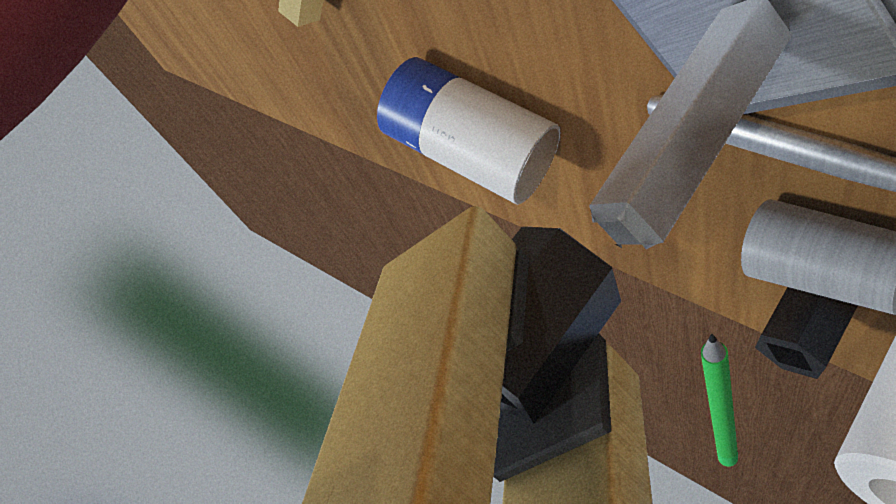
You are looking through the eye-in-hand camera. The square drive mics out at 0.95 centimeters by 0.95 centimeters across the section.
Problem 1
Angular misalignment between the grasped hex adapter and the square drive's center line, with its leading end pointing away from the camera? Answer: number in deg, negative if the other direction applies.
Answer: 0
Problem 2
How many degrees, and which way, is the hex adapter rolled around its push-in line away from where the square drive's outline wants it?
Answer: 2° clockwise.
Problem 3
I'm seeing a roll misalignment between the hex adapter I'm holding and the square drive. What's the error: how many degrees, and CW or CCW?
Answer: 2° CW
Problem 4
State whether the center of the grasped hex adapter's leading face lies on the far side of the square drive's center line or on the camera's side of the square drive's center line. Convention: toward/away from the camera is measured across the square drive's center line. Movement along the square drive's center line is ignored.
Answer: Far side
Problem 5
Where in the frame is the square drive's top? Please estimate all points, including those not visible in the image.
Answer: (619, 233)
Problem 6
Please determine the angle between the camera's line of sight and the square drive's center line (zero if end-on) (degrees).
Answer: 65 degrees
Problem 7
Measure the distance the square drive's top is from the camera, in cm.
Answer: 12.0 cm
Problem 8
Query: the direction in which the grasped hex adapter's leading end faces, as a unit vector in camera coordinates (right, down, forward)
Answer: [0.61, -0.75, 0.28]
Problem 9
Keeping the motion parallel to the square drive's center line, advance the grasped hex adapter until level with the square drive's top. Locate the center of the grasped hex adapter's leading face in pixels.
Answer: (591, 232)
